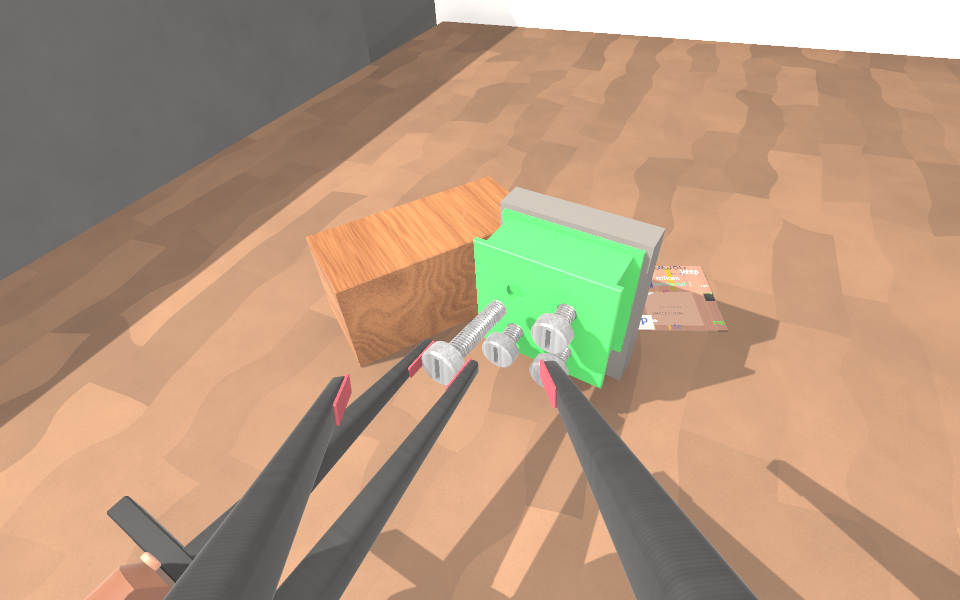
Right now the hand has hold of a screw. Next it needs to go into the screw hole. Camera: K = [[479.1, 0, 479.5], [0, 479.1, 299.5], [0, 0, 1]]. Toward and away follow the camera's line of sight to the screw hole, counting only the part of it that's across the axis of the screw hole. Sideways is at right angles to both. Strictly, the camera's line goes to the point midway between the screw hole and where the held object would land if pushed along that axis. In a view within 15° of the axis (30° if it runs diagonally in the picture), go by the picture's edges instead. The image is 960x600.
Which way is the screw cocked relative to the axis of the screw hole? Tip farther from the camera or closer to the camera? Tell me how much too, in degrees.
5 deg farther
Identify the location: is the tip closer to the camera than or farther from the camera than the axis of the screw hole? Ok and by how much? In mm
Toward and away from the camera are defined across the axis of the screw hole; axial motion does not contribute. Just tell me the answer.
0.6 mm farther
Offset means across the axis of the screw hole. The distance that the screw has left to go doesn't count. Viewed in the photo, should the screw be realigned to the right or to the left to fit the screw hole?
Right
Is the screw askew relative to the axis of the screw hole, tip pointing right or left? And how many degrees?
4 deg right
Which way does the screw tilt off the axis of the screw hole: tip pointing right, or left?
Right
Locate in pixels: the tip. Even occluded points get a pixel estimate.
(498, 308)
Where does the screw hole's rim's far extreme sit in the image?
(511, 297)
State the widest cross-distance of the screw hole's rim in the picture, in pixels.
21
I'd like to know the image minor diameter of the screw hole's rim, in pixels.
13
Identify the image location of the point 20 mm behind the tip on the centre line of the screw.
(470, 336)
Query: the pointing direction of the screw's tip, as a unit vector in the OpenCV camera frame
[0.55, -0.52, 0.65]
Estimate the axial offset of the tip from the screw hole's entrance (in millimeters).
11.4
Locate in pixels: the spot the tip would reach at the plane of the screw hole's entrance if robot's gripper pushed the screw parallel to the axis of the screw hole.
(512, 291)
